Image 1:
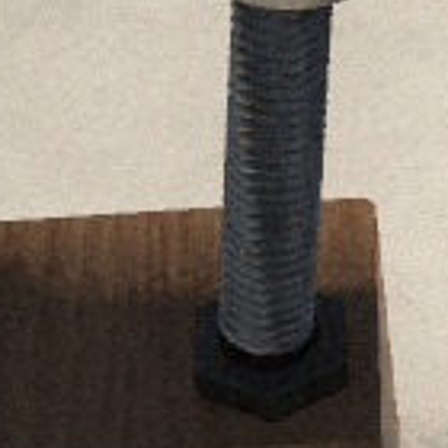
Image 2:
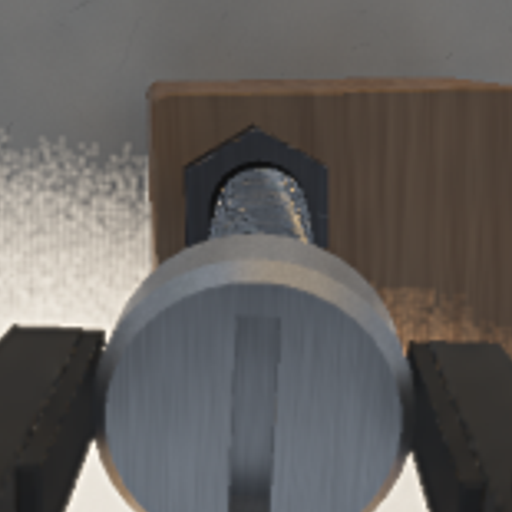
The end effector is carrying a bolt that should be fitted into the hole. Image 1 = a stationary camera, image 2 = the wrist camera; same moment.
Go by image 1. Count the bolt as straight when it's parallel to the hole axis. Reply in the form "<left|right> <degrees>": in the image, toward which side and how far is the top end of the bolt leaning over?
right 8

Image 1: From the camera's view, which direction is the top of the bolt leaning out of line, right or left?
Right

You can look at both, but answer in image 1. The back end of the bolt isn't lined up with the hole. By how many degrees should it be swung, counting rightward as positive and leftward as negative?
-8°

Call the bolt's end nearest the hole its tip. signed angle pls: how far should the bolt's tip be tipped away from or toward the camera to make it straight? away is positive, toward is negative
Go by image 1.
+3°
